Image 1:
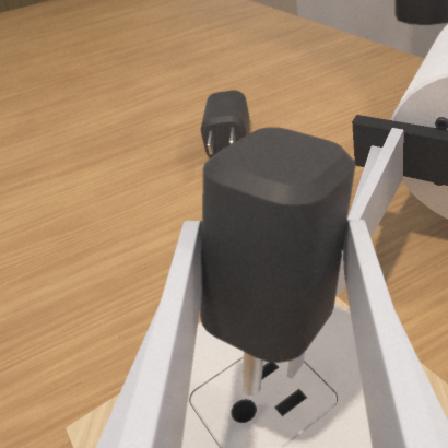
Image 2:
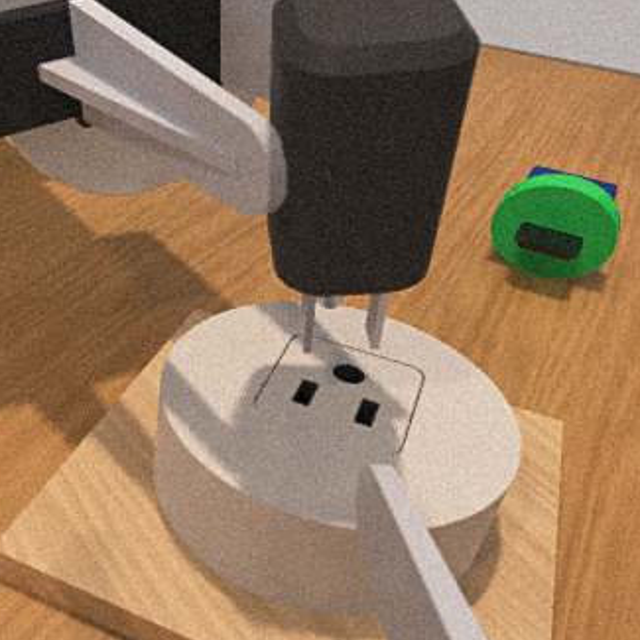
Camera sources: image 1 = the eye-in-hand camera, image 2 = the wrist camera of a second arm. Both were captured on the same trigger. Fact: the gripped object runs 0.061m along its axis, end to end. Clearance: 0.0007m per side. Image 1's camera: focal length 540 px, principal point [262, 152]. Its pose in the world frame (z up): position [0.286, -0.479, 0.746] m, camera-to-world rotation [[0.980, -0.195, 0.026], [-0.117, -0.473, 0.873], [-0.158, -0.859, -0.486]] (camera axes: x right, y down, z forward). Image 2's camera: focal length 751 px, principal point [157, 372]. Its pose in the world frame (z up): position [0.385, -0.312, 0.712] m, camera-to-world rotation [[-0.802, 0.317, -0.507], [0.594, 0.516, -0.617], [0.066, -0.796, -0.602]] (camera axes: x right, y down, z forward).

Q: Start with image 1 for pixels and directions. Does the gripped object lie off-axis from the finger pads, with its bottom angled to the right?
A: No
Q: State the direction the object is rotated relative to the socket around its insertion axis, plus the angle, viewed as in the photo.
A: counterclockwise, 25°
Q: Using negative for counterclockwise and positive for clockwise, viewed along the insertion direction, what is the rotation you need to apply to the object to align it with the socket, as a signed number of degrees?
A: +25°
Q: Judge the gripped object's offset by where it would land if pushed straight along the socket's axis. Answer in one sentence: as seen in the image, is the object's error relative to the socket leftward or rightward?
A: Its error is rightward.
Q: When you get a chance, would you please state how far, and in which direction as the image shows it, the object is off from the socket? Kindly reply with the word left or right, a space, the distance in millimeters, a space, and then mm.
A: right 1.9 mm
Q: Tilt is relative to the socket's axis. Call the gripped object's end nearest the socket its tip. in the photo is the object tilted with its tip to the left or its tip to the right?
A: left
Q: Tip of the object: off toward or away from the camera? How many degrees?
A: Toward, 2°
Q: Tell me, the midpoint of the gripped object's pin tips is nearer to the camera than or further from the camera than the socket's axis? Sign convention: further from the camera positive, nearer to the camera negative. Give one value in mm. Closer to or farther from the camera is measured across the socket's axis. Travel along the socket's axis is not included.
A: -4.5
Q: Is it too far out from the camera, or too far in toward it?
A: Too far in toward the camera, 4.5 mm.
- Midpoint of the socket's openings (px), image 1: [261, 397]
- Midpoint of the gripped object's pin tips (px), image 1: [263, 373]
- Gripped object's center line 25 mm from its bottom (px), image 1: [270, 293]
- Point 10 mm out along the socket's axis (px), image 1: [255, 373]
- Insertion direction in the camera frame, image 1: [0.16, 0.86, 0.49]
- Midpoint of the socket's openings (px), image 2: [342, 388]
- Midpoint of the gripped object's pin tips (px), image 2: [334, 322]
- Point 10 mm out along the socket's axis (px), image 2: [352, 349]
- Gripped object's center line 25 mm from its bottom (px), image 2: [346, 218]
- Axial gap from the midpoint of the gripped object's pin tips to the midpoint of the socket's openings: 14.7 mm
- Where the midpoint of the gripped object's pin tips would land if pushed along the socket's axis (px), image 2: [319, 381]
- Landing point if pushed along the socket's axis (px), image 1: [271, 410]
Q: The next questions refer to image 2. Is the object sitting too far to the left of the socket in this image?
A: Yes
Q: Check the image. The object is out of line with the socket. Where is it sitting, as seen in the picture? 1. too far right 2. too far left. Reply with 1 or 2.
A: 2
